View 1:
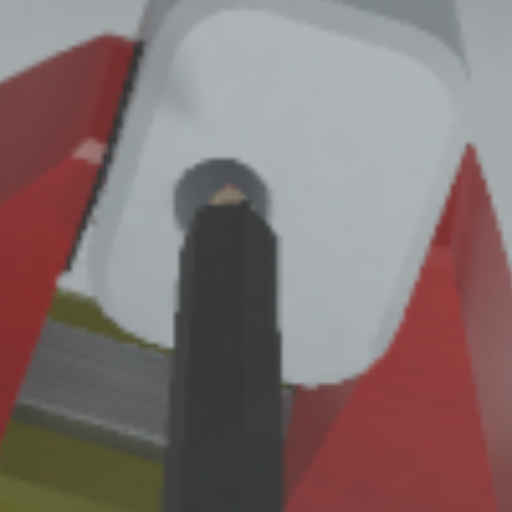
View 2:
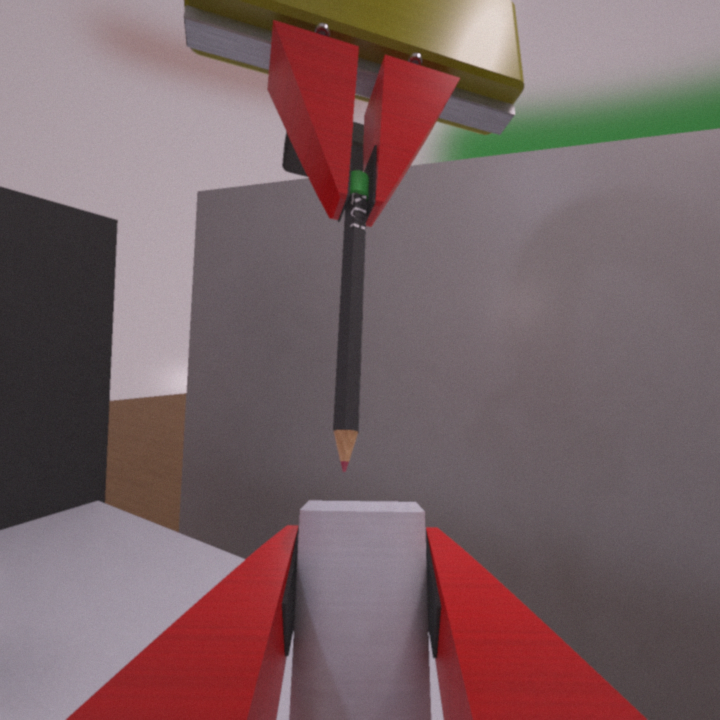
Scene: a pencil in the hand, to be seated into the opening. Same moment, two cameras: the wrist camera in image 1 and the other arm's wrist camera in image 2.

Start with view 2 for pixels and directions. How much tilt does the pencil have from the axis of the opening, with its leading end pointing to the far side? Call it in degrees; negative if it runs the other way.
-1
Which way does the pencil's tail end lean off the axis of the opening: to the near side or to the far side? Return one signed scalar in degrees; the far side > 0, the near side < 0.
1
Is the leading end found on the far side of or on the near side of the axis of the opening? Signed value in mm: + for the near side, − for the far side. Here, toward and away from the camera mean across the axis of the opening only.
-5.1
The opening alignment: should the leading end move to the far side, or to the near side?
Near side
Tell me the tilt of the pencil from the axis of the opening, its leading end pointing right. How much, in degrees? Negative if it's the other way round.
-1
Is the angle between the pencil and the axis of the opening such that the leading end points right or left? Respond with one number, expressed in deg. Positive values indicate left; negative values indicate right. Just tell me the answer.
1
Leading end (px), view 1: x=230, y=187
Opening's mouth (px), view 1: x=221, y=205
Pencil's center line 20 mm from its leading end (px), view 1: x=227, y=298
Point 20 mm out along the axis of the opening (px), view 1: x=211, y=313
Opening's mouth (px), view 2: x=344, y=501
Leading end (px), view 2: x=344, y=471
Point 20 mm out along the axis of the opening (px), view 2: x=346, y=420
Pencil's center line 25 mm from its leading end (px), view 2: x=348, y=380
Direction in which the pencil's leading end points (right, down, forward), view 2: [-0.03, 0.95, -0.32]
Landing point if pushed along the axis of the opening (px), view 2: x=343, y=501
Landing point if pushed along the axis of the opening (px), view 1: x=233, y=152
